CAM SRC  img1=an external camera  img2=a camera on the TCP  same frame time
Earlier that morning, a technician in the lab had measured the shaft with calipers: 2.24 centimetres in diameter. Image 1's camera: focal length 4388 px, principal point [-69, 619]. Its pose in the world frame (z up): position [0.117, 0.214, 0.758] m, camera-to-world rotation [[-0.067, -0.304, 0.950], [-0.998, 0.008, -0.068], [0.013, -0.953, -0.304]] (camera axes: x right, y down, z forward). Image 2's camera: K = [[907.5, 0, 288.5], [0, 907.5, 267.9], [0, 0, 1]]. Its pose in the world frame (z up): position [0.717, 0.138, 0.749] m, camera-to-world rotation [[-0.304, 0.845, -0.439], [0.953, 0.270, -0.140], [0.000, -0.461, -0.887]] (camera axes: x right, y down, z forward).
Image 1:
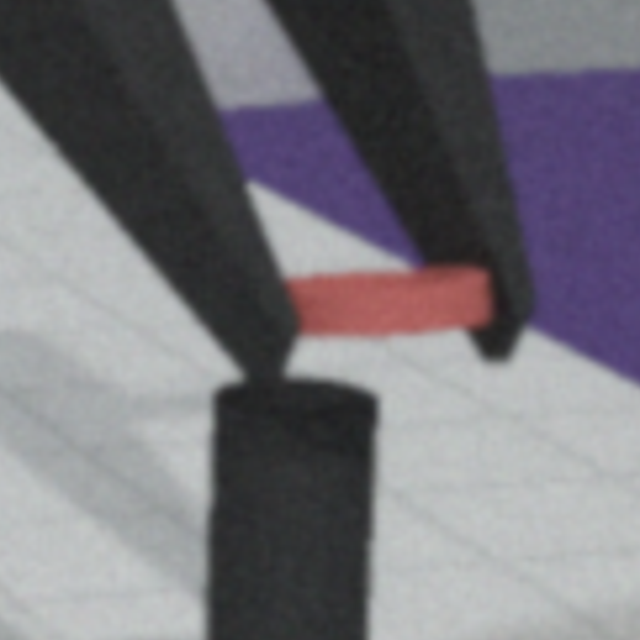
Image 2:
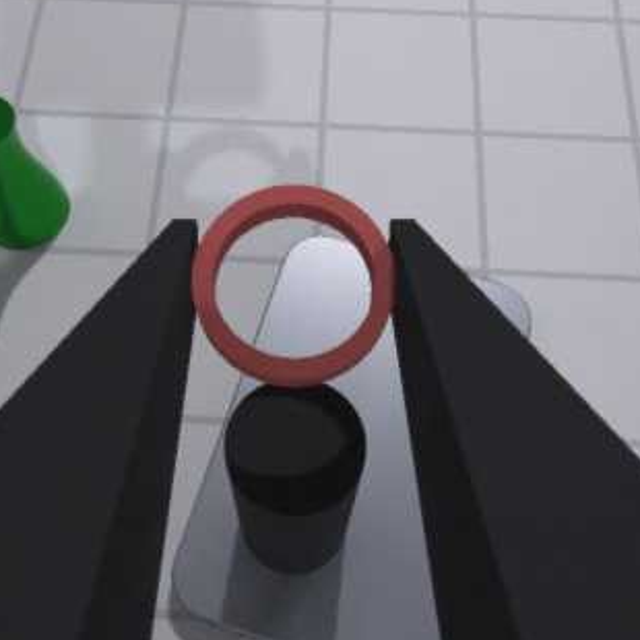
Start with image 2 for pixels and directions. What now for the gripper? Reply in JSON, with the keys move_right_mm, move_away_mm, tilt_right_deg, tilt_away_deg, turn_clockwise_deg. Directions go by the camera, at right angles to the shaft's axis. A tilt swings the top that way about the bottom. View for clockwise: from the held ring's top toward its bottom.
{"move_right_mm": 0.6, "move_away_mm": -19.9, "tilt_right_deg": -1, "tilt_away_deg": 9, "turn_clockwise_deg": 0}
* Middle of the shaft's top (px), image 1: [295, 396]
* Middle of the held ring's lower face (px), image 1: [370, 326]
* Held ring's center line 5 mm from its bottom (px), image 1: [369, 287]
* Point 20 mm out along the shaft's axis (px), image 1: [301, 250]
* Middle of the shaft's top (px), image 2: [295, 444]
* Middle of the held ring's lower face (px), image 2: [293, 290]
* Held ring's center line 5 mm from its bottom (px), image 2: [293, 280]
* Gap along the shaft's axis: 14.2 mm
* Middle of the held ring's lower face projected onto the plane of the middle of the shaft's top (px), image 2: [293, 327]
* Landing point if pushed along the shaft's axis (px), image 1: [366, 432]
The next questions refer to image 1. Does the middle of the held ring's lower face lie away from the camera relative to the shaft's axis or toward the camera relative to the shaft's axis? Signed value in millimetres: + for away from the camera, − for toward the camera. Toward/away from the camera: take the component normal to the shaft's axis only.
-17.5
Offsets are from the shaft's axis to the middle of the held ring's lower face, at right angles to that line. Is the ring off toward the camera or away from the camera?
toward the camera
